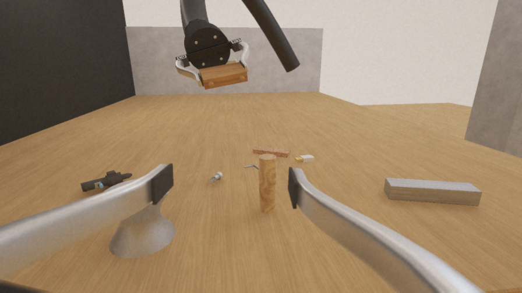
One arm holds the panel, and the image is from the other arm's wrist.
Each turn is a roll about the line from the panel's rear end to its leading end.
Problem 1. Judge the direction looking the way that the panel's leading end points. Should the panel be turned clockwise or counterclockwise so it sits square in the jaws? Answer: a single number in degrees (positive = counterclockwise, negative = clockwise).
-7.0

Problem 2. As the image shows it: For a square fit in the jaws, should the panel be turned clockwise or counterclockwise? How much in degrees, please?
counterclockwise, 7.0°

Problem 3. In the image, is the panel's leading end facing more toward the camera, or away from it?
toward

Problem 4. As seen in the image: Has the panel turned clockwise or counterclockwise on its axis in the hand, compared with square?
clockwise
